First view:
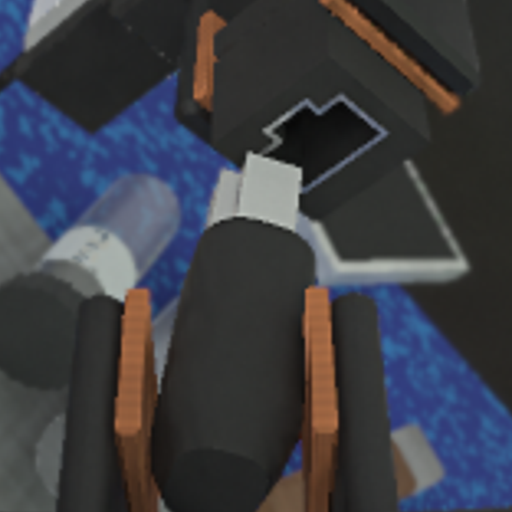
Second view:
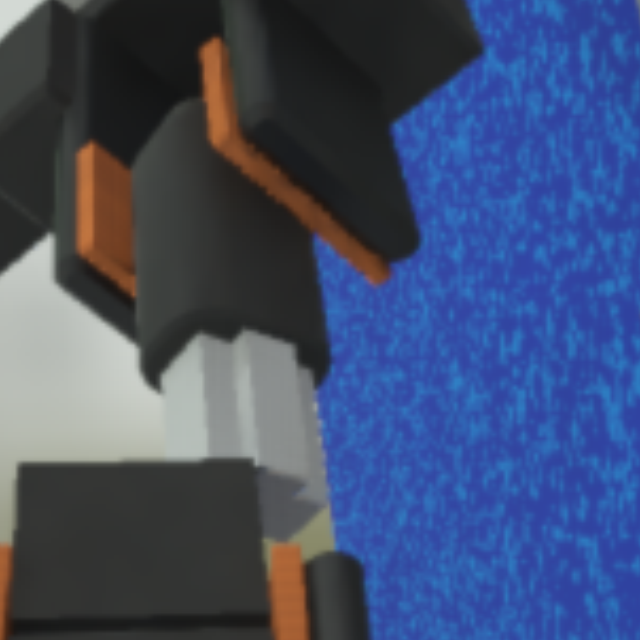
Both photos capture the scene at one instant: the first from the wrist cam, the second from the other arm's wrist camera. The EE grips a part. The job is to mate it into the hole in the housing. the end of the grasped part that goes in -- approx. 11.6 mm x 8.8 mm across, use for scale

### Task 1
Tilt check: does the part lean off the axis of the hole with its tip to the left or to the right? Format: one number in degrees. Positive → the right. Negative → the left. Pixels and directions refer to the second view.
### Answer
0
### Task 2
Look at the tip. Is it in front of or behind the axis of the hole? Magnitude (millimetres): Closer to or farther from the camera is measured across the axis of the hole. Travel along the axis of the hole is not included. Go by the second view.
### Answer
in front, 0.1 mm
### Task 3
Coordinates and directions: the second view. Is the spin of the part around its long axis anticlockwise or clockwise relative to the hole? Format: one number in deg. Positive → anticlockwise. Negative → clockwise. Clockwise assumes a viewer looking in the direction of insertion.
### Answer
29
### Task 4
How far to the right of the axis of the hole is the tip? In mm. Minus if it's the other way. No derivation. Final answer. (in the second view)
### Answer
9.4
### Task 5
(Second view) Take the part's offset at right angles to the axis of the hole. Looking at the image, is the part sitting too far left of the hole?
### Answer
No
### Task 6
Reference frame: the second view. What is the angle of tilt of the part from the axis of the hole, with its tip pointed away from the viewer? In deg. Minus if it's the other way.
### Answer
9
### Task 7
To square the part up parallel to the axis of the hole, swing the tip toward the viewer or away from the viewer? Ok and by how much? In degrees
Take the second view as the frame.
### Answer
toward, 9 deg
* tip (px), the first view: x=260, y=196
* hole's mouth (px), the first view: x=322, y=144
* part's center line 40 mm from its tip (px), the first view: x=222, y=443
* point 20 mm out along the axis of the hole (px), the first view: x=331, y=268
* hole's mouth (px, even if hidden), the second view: x=137, y=538
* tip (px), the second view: x=249, y=510
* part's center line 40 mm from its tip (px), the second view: x=217, y=176
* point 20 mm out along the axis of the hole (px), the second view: x=131, y=378
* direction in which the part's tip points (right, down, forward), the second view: [0.05, 0.70, -0.71]
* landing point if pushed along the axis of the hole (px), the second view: x=251, y=530
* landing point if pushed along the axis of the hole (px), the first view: x=260, y=183
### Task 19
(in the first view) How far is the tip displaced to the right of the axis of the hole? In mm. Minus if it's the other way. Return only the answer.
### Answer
-7.5
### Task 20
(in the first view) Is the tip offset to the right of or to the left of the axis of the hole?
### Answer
left
